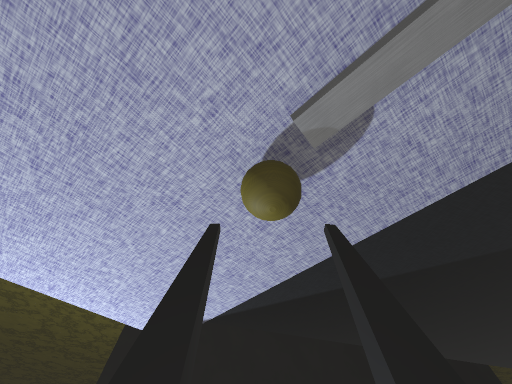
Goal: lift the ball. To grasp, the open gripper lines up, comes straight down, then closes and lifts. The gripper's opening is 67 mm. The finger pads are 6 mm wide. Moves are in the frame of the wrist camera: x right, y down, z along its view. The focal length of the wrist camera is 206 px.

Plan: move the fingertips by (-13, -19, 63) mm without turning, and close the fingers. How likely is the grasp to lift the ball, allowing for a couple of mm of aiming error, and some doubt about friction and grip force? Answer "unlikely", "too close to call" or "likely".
unlikely

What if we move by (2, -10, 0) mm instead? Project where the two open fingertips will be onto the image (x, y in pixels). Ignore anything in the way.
(223, 211) and (327, 212)

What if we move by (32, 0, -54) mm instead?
(278, 249) and (455, 251)

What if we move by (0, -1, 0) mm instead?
(220, 224) and (324, 225)

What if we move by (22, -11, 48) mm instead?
(255, 204) and (331, 205)

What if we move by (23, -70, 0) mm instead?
(256, 117) and (361, 118)

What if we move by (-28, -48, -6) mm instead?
(173, 150) and (282, 150)

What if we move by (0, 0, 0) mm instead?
(220, 226) and (324, 227)
